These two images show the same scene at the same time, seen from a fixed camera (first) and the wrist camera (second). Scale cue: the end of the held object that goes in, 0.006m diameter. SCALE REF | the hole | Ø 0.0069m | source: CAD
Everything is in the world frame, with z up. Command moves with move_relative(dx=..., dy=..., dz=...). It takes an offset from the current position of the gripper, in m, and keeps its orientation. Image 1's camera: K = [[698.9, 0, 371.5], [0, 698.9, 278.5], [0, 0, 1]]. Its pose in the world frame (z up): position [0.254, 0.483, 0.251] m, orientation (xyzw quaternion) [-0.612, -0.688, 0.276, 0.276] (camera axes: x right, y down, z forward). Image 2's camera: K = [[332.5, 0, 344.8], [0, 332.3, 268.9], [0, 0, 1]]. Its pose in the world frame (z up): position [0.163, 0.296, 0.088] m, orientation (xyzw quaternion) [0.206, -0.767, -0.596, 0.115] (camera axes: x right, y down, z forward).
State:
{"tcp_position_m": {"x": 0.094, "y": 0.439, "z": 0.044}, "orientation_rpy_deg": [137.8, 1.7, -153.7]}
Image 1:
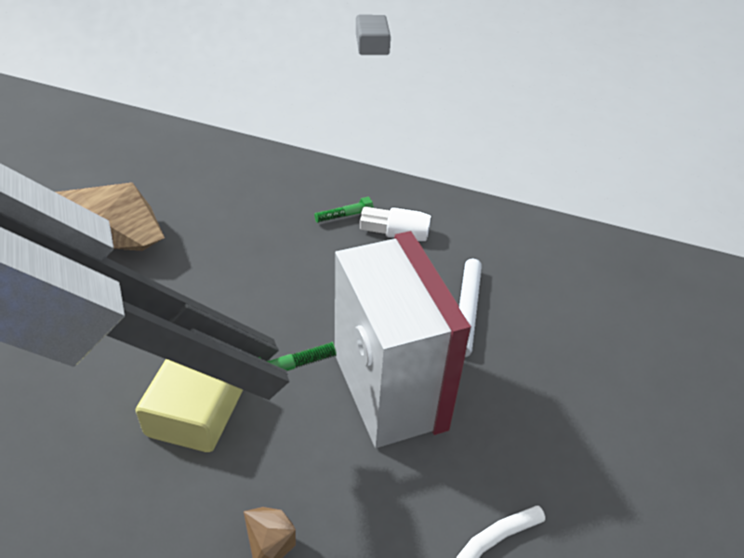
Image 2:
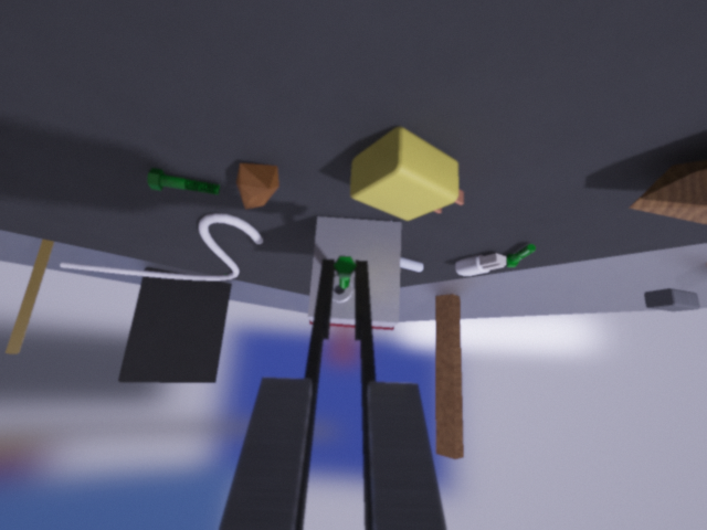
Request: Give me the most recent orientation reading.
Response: [137.8, 1.7, -153.7]

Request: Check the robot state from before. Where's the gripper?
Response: {"x": 0.094, "y": 0.439, "z": 0.044}
